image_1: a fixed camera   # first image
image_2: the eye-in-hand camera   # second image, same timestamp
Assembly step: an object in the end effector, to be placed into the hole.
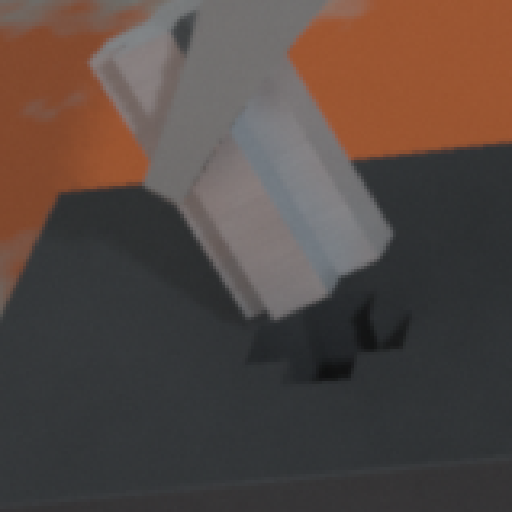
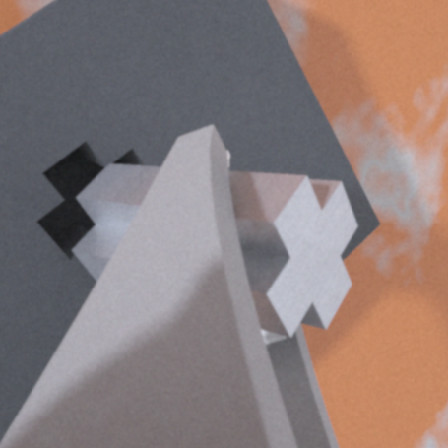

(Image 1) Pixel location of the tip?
[320, 276]
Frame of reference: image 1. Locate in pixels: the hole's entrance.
[329, 336]
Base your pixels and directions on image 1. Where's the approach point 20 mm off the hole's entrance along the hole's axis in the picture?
[299, 230]
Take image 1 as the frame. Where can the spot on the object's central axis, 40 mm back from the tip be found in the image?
[189, 60]
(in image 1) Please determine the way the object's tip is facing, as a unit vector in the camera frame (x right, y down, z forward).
[0.46, 0.82, 0.32]
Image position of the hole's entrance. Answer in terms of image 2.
[101, 203]
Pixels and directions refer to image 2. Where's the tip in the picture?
[124, 225]
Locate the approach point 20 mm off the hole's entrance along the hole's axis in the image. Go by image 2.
[130, 221]
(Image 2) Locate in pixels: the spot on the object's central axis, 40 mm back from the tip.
[279, 250]
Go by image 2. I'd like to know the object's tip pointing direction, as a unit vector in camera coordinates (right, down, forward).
[-0.78, -0.10, 0.62]
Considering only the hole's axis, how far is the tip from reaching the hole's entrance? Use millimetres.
8.9 mm
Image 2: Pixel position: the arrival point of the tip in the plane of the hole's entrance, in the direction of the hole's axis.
[112, 217]
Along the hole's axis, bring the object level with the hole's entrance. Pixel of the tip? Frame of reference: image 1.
[333, 322]
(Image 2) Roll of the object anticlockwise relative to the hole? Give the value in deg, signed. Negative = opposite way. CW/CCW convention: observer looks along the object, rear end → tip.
0
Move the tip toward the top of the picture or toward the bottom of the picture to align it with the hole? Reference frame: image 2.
up
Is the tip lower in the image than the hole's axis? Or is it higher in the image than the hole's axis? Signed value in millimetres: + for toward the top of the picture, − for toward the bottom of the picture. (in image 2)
-3.3
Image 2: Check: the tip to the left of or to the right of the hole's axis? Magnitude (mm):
right, 2.2 mm
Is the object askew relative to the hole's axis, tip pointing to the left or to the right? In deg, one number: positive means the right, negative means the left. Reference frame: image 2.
-21
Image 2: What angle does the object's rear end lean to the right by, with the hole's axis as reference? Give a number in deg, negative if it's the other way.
21
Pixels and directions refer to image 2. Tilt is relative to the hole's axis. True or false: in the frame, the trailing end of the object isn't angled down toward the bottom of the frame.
True
